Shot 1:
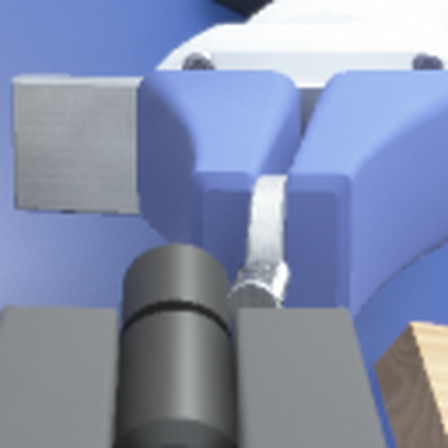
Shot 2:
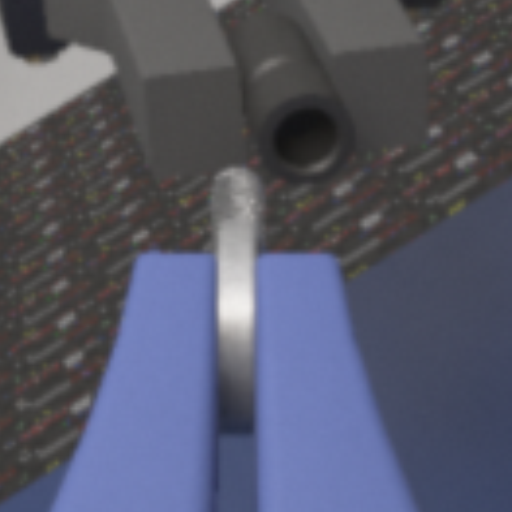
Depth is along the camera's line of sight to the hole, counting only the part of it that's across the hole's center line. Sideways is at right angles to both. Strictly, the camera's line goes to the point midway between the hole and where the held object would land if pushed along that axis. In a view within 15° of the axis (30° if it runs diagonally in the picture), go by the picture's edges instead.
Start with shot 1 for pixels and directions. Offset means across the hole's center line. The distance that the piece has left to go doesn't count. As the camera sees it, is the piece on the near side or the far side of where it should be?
the far side

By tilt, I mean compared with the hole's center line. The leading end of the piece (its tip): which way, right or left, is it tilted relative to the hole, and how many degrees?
Left, 9°

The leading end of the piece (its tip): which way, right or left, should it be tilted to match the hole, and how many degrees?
Right, 9°

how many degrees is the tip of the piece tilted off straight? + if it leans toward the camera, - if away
+21°

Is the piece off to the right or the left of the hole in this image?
The right

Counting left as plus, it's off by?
-7 mm
